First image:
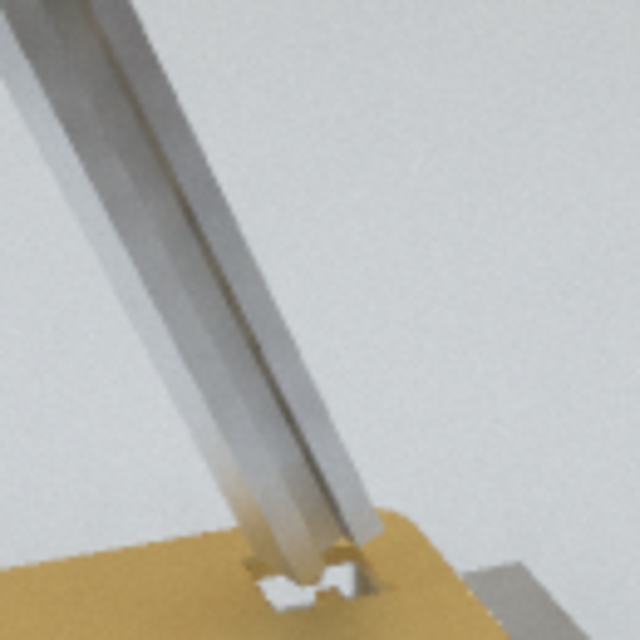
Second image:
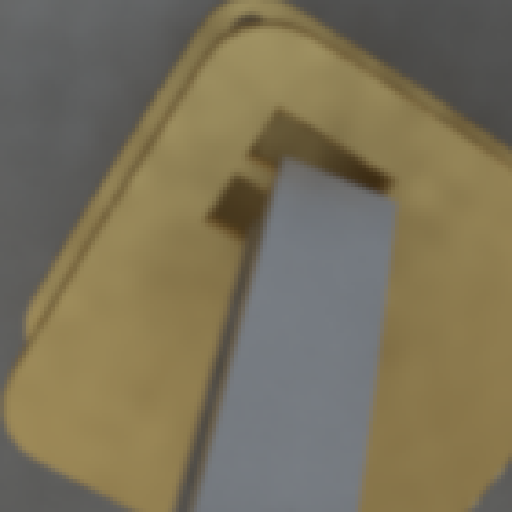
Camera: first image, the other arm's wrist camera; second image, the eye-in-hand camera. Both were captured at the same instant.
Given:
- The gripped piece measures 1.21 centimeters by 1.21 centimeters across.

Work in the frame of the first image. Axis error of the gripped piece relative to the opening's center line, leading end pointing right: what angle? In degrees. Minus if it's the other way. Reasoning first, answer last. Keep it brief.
Leading end at [318, 542]
50 mm back along its center line: [130, 170]
If it were straight, that would be at [293, 119]
The difference has a component of 164.4 px left
At about 9.6 px/mm, that's 164.4 / 9.6 = 17.1 mm
Its back end leans asin(17.1 / 50) = 20° that way, so its leading end points right
Final answer: +20
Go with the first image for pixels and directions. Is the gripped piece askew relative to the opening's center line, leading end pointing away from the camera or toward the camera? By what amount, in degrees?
Away, 6°
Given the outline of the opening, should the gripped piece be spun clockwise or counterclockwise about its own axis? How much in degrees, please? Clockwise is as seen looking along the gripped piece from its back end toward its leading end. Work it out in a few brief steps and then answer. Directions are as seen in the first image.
Across its leading end, its midline runs from [277, 571] to [359, 514]
Matched to the opening, that would run from [273, 567] to [363, 517]
So it's rolled about 11° counterclockwise
Final answer: Clockwise, 11°
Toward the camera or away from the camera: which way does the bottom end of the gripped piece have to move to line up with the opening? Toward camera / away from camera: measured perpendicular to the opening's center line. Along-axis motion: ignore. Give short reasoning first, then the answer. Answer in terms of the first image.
The first image: leading end at [318, 542], opening at [317, 574]
The second image: leading end at [318, 223], opening at [299, 200]
Let g be the gap along the axis, d the offset away from the first image's camera, and s the offset to the right in the first image
s ≈ 0.4 mm
In the first image it looks 3.7 mm out along the axis: 0.89 g + 0.46 d = 3.7
In the second image it looks 2.9 mm out along the axis: 0.28 g - 0.88 d - 0.4 s = 2.9
Solving: g = 5.1 mm, d = -1.9 mm
Final answer: Away
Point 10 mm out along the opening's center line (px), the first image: [313, 498]
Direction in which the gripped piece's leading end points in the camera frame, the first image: [0.34, 0.73, 0.59]
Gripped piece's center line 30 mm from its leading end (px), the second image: [279, 417]
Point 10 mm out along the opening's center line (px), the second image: [308, 226]
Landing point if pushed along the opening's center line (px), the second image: [313, 210]
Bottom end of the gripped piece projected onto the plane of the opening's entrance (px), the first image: [321, 580]
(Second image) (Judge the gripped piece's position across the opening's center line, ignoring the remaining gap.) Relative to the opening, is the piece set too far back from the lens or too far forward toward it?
Too far back from the lens, 1.5 mm.
